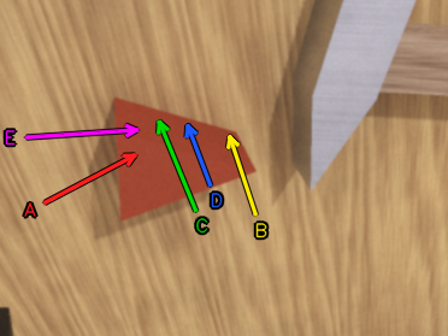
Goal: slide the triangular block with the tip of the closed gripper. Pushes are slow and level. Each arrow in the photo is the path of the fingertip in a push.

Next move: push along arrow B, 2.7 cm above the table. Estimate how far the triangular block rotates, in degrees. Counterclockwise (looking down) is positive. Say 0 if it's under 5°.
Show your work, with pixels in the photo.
The push goes from (255, 214) to (230, 137).
In the photo, it goes mostly up.
The center of mass is at (159, 155). Projected to the push's height, it's at (160, 160).
The push's line passes right of the center of mass.
Pushing up, right of the center of mass, turns it counterclockwise.
Answer: 33
